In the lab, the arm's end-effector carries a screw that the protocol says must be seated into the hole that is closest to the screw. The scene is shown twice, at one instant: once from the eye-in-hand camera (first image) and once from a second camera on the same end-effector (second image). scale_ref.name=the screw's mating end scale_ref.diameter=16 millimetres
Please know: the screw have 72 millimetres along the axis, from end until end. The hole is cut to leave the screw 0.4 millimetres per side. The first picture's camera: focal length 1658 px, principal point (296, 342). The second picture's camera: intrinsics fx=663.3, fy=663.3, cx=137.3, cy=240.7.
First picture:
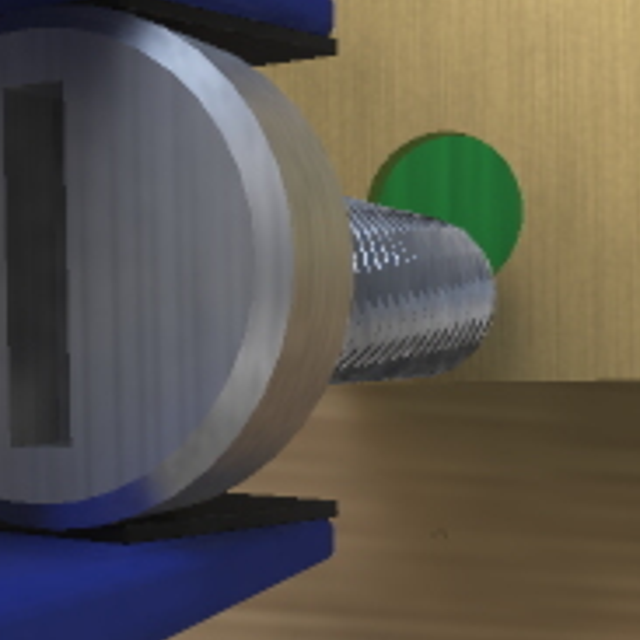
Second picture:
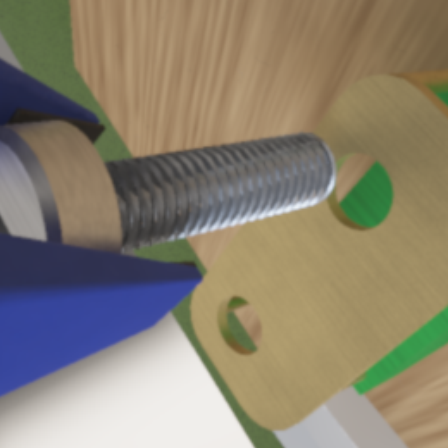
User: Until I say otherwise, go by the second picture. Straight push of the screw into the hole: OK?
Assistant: No. Shift the screw 7 mm toward the bottom of the picture and 5 mm to the near side. Then push it straight in.
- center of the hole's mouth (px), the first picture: (442, 213)
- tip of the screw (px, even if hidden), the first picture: (420, 296)
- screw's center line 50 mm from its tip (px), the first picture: (201, 279)
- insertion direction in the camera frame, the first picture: [0.37, 0.00, 0.93]
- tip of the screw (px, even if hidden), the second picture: (307, 169)
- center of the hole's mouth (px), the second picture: (357, 192)
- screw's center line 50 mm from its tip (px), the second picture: (119, 206)
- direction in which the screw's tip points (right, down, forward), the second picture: [0.79, -0.19, 0.59]
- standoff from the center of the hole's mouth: 9 mm
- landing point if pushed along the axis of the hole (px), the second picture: (332, 164)
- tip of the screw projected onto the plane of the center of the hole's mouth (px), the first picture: (446, 298)
